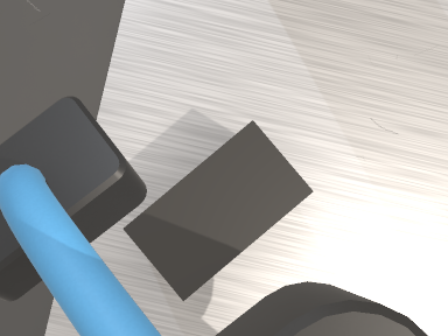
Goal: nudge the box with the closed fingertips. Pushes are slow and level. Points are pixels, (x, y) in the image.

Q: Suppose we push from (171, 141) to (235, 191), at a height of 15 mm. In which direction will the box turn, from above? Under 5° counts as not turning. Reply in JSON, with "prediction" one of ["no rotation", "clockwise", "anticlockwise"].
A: {"prediction": "clockwise"}
